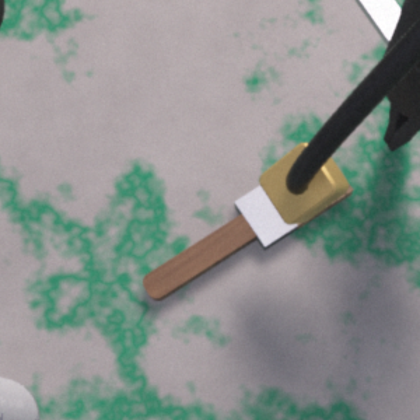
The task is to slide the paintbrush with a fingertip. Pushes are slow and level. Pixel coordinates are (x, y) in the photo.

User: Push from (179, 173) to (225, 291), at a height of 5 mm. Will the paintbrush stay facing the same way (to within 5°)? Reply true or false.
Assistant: false
